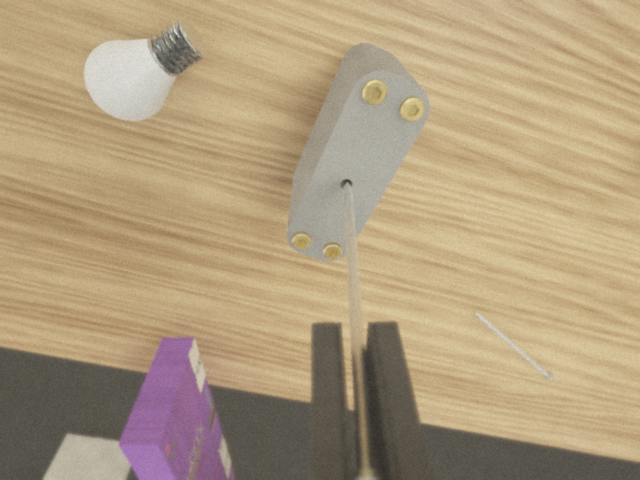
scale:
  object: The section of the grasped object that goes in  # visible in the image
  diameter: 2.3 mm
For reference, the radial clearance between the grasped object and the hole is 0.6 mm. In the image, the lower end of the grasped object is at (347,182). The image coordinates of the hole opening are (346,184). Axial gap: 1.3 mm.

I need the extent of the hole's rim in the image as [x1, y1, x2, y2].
[340, 179, 352, 190]
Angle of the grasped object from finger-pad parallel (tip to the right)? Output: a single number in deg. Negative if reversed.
+2
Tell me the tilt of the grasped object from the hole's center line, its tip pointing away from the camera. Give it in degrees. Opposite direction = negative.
-1
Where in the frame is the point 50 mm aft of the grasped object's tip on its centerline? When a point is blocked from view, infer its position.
(356,320)
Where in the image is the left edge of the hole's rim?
(340,185)
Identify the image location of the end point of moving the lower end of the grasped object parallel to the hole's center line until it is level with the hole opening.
(346,180)
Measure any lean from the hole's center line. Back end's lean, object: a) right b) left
b
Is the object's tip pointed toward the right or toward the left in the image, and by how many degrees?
Toward the right, 2°
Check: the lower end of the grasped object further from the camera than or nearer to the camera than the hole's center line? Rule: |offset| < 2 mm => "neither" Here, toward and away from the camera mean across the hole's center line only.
neither
